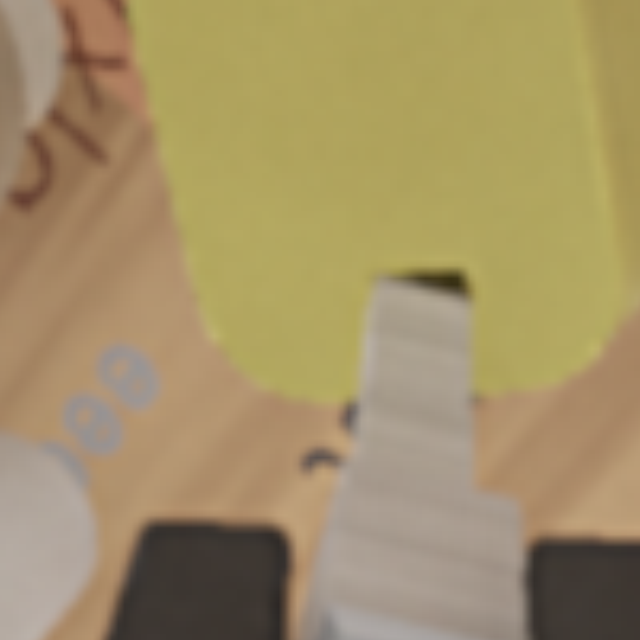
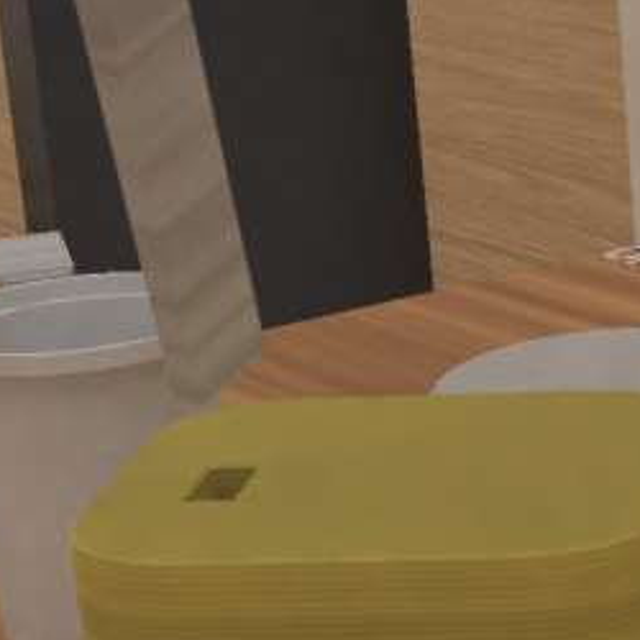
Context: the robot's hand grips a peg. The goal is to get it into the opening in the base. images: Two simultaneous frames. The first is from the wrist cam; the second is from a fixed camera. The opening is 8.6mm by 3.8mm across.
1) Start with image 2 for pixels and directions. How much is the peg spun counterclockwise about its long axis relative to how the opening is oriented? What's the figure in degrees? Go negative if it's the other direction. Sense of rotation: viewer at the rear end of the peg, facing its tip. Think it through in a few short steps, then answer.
Across its tip, its midline runs from (189, 405) to (252, 347)
Matched to the opening, that would run from (210, 408) to (231, 345)
So it's rolled about 26° clockwise
Answer: -26
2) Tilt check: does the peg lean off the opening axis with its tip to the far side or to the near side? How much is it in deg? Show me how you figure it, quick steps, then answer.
If it were straight, the peg would be seen about 75° from end-on
It's seen about 55° from end-on
Its rear end leans 75 - 55 = 20° to the near side, so its tip points to the far side
Answer: Far side, 20 degrees
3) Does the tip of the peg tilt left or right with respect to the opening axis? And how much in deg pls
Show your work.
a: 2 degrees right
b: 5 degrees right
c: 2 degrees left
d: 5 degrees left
Tip at (221, 376)
20 mm back along its center line: (166, 146)
If it were straight, that would be at (189, 105)
The difference has a component of 27.2 px left
At about 14.36 px/mm, that's 27.2 / 14.36 = 1.9 mm
Its rear end leans asin(1.9 / 20) = 5° that way, so its tip points right
Answer: b
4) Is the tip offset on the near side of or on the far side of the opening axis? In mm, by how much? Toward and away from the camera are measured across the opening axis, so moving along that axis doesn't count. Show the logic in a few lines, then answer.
Image 2: tip at (221, 376), opening at (220, 481)
Image 1: tip at (419, 303), opening at (423, 294)
Let g be the gap along the axis, d the offset away from image 2's camera, and s the offset to the right in image 2
s ≈ 0.9 mm
In image 2 it looks 7.6 mm out along the axis: 0.96 g + 0.29 d = 7.6
In image 1 it looks 0.7 mm out along the axis: 0.48 g + 0.84 d - 0.26 s = 0.7
Solving: g = 9.2 mm, d = -4.1 mm
Answer: Near side, 4.1 mm
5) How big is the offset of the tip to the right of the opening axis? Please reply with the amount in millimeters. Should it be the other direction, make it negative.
0.9
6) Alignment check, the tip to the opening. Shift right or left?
Left
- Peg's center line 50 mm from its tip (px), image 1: (409, 523)
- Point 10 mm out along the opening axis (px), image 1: (378, 334)
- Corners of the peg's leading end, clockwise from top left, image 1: (378, 275), (468, 299), (459, 331), (369, 307)
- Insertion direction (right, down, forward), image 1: [0.36, -0.45, 0.82]
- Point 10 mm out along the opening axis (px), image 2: (205, 353)
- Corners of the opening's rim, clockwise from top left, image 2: (211, 464), (258, 463), (230, 498), (181, 500)
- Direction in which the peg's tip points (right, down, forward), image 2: [0.11, 0.75, 0.65]
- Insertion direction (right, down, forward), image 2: [0.07, 0.94, 0.34]
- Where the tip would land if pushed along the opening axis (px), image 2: (235, 496)
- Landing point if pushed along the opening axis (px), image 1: (459, 267)
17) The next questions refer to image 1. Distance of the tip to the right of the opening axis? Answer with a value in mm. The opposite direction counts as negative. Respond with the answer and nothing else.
3.2
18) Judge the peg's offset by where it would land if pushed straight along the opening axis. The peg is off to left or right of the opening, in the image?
Right
